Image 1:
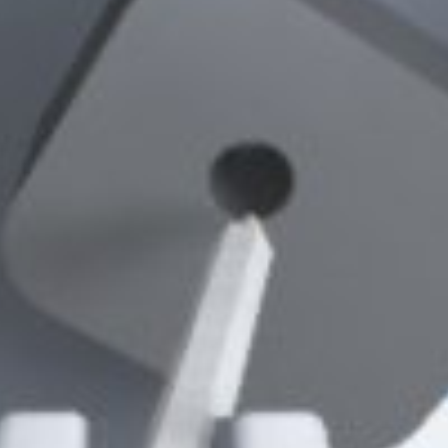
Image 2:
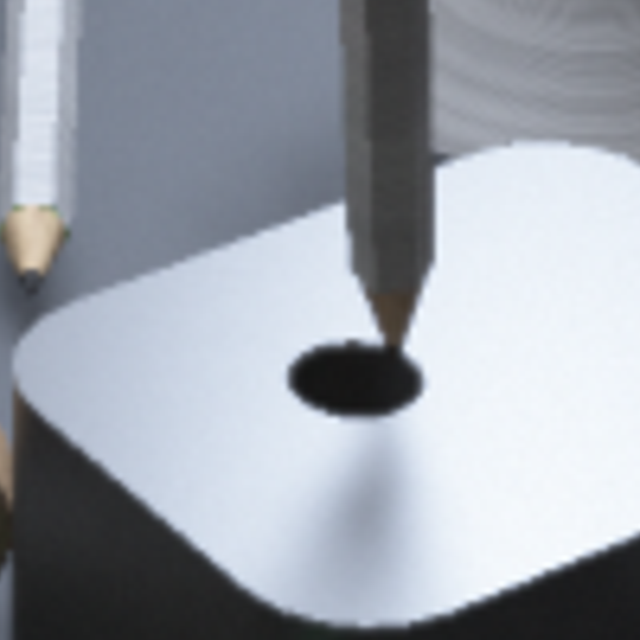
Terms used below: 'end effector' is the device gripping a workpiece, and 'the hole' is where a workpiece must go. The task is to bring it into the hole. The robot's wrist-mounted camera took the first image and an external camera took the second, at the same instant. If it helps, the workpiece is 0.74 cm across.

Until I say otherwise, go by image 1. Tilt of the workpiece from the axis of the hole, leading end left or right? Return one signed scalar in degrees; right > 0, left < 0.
8

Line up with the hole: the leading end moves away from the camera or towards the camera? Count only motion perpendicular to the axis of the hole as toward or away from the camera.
towards

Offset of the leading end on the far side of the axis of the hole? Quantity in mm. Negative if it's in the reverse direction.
3.4
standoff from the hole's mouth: 2.8 mm
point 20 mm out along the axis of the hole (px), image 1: (254, 247)
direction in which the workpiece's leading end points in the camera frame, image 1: [0.18, -0.49, 0.85]
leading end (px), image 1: (252, 215)
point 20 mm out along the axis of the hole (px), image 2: (363, 184)
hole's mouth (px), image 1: (249, 183)
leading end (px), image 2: (394, 360)
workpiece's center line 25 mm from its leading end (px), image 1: (226, 301)
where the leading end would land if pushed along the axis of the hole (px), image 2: (393, 387)
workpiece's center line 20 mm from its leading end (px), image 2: (389, 182)
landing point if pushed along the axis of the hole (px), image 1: (251, 206)
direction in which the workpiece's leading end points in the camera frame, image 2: [0.01, 0.74, 0.67]
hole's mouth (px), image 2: (356, 379)
